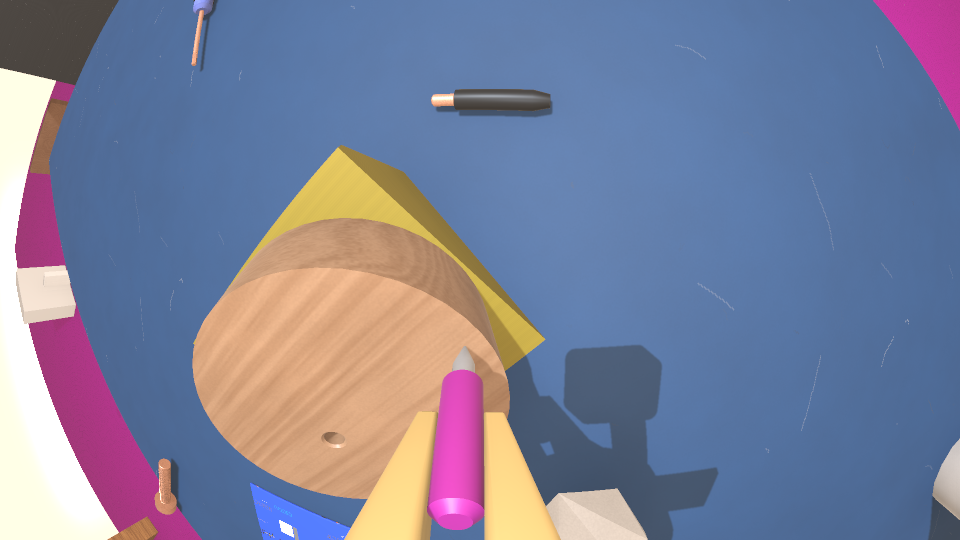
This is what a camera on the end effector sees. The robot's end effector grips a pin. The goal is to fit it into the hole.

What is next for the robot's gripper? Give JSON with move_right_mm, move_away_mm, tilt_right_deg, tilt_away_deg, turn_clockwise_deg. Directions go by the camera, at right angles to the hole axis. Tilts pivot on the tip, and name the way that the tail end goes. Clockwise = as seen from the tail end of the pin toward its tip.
{"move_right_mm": -39.2, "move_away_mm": 45.0, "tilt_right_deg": 9, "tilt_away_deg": 2, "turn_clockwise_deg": 0}
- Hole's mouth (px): [334, 440]
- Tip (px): [464, 347]
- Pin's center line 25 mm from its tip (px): [461, 409]
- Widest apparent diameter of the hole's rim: 21 px
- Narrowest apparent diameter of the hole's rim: 12 px
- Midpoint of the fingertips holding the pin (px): [461, 422]
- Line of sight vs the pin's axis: 34°
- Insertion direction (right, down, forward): [-0.15, -0.45, 0.88]
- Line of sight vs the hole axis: 53°
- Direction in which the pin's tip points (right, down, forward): [0.00, -0.39, 0.92]
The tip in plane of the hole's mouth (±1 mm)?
Yes
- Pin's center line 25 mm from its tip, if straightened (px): [478, 413]
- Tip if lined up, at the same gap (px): [334, 440]
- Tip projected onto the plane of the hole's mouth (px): [464, 346]
